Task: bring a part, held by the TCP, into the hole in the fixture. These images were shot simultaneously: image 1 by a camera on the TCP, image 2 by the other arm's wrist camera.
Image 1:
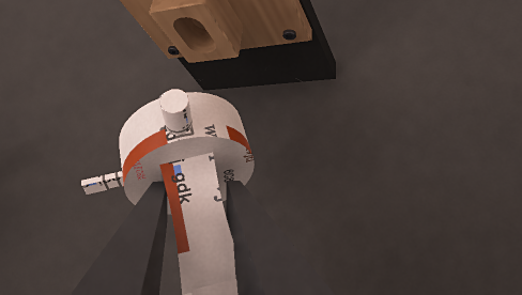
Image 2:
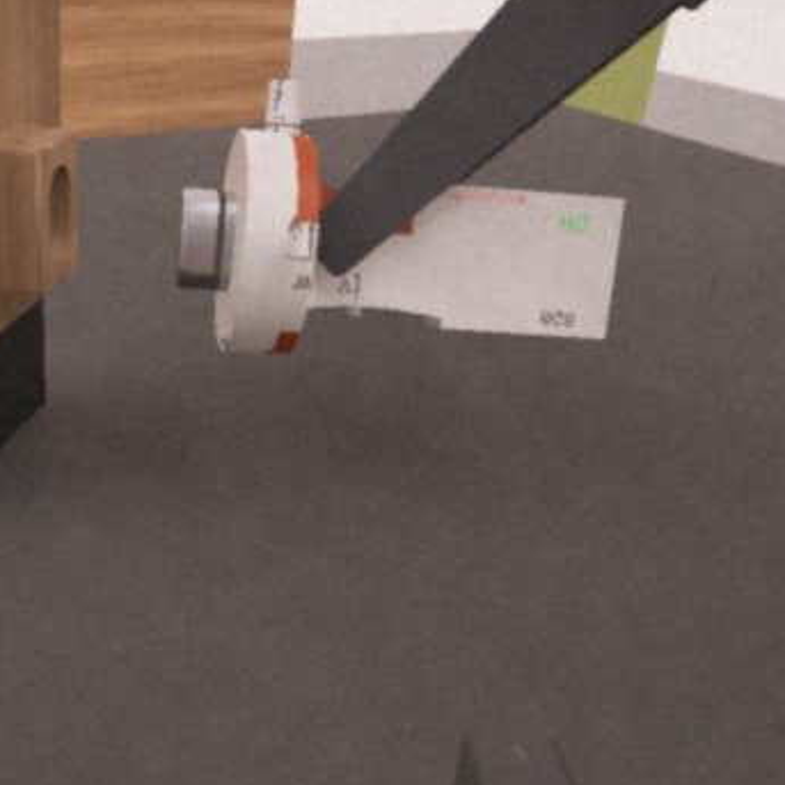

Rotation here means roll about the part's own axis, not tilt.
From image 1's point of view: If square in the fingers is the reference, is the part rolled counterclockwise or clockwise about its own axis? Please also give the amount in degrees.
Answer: Counterclockwise, 5°

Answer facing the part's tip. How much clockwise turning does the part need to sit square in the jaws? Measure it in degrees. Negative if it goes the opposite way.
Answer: -5

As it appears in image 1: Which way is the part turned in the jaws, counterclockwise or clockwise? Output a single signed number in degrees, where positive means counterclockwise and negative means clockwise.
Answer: 5

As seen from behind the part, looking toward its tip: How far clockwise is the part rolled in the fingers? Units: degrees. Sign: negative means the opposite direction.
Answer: -5

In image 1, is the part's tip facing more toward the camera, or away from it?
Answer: Away
